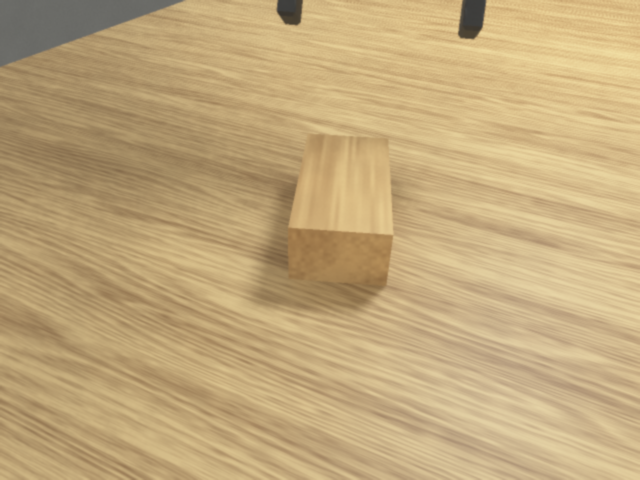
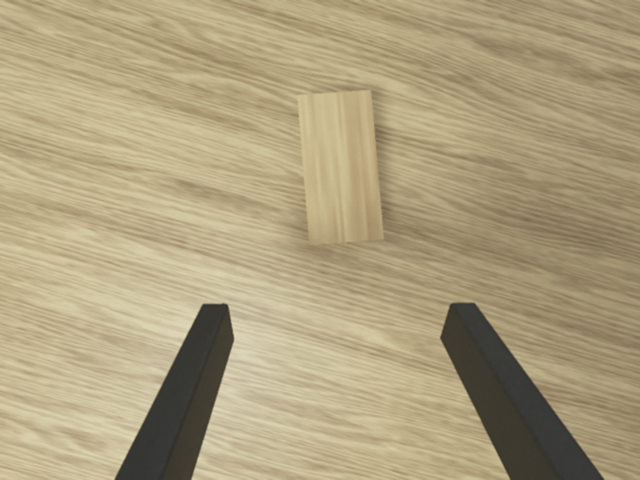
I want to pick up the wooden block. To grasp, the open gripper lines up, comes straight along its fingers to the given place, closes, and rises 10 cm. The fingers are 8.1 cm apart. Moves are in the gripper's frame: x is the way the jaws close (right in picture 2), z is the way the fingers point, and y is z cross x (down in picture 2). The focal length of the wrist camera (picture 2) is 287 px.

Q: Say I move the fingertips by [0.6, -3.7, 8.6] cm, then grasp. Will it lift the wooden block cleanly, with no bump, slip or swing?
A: Yes.

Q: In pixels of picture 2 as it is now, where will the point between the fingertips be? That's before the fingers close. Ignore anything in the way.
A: [341, 166]

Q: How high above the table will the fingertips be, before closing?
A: 1.6 cm

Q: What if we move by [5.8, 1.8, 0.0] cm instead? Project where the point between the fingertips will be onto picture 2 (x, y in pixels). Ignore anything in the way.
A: [475, 349]

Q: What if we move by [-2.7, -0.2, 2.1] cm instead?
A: [275, 282]

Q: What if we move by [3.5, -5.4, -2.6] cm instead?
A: [517, 218]

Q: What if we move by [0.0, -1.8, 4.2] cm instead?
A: [333, 228]
